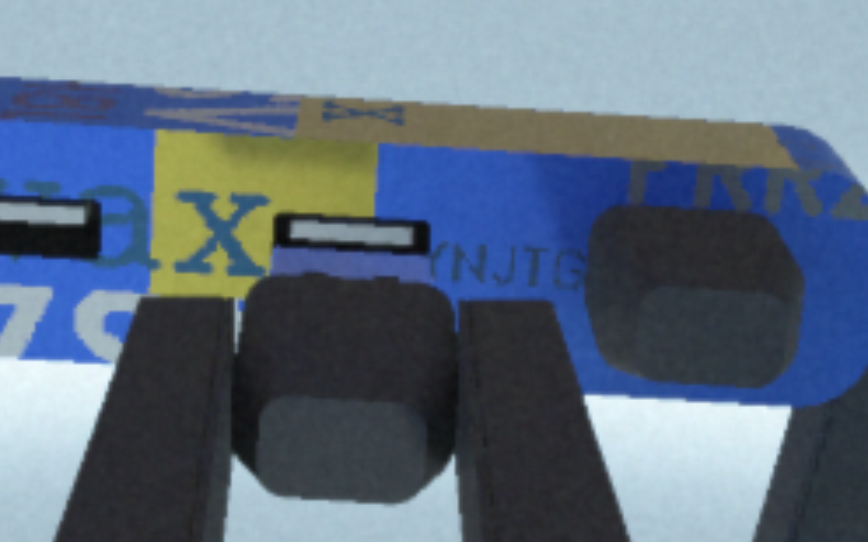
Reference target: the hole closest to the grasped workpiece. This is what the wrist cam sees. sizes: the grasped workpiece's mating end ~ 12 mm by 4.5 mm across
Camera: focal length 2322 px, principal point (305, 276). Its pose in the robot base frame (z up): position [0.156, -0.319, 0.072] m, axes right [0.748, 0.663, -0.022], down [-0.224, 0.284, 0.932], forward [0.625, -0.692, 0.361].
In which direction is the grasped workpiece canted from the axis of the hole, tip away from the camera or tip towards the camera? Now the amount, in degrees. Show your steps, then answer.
Tip at (350, 278)
30 mm back along its center line: (341, 451)
If it were straight, that would be at (343, 412)
The difference has a component of 39.1 px away from the camera
At about 14.64 px/mm, that's 39.1 / 14.64 = 2.7 mm
Its rear end leans asin(2.7 / 30) = 5° that way, so its tip points towards the camera
Answer: 5° towards
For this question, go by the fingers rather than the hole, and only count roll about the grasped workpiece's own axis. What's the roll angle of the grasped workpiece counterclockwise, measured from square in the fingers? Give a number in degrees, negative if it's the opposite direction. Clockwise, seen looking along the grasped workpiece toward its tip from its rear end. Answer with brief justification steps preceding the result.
Across its tip, its midline runs from (271, 273) to (428, 283)
Square in the fingers, that would run from (271, 276) to (429, 279)
So it's rolled about 3° clockwise
Answer: -3
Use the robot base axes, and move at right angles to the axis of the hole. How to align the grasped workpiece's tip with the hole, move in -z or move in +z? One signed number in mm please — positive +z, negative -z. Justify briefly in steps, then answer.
Move right ≈ -0.1 mm, along [0.72, 0.69, 0.02]
Move away from the camera ≈ -0.1 mm, along [-0.07, 0.04, 1.00]
z: -0.1 × 0.02 + -0.1 × 1.0 = -0.1 mm
Answer: -0.1
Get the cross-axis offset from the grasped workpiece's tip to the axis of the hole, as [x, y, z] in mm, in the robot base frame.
[0.0, -0.1, -0.1]
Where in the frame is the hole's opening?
(350, 246)
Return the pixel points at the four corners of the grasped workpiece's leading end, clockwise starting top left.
(273, 245), (431, 255), (426, 310), (270, 300)
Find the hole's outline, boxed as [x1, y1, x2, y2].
[270, 211, 431, 281]
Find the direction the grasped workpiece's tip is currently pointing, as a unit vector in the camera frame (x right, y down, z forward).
[0.04, -0.37, 0.93]
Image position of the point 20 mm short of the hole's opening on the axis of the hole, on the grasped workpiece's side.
(346, 323)
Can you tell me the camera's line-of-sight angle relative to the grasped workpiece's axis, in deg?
22
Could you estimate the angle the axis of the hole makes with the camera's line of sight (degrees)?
16
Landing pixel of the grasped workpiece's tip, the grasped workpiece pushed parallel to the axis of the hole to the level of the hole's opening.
(351, 248)
